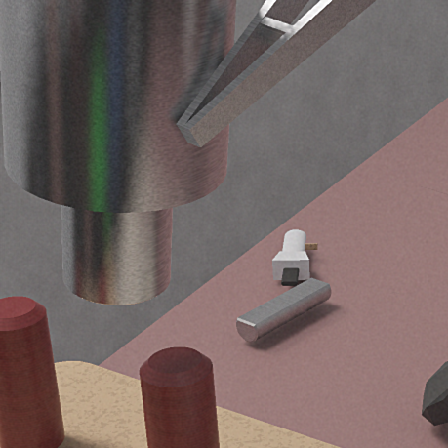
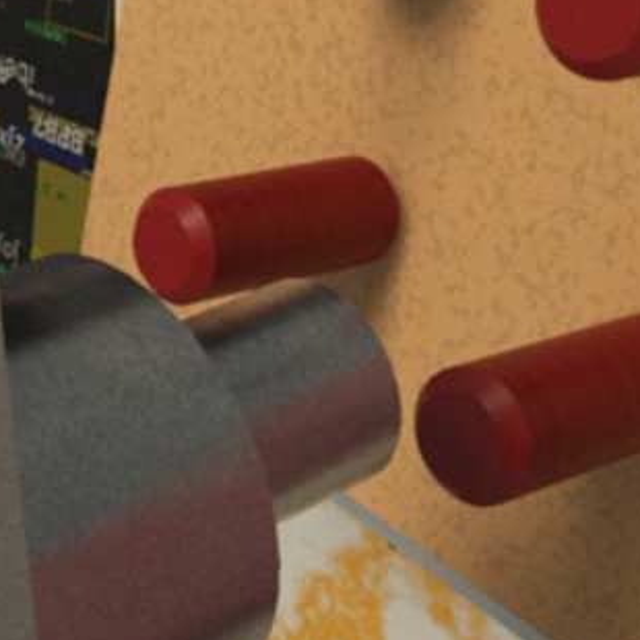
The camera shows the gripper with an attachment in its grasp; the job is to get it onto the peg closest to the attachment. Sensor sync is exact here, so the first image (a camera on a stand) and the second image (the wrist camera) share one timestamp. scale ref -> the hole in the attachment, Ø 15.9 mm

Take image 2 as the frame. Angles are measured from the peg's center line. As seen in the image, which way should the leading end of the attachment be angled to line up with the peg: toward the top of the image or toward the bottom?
bottom
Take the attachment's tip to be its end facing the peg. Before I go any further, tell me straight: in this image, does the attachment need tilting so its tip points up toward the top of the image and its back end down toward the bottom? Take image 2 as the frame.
No
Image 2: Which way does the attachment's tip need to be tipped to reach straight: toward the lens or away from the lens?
Away from the lens, by 6°.
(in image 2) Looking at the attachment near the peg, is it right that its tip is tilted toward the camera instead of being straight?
Yes
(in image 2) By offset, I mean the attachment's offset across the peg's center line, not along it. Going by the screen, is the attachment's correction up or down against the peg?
The correction is down on the screen.
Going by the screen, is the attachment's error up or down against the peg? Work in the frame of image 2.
The error is up on the screen.
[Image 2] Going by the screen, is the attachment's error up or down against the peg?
The error is up on the screen.
